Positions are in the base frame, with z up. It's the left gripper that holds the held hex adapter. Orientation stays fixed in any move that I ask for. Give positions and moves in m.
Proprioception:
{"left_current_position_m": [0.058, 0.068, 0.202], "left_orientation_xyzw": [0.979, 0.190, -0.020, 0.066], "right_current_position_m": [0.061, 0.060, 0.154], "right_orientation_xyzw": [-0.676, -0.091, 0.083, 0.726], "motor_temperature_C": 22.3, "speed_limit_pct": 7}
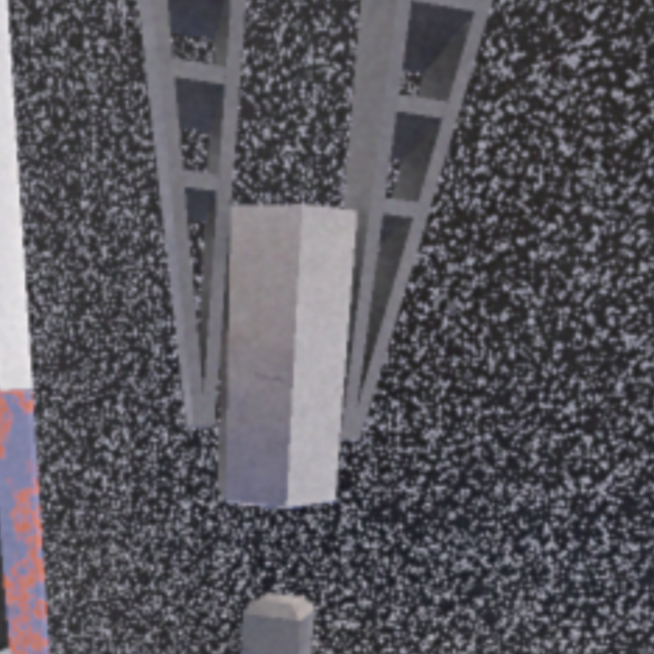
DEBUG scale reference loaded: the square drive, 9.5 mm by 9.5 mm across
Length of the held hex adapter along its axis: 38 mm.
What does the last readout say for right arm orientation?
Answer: [-0.676, -0.091, 0.083, 0.726]
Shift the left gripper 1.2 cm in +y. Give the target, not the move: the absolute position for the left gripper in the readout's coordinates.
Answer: [0.058, 0.080, 0.202]
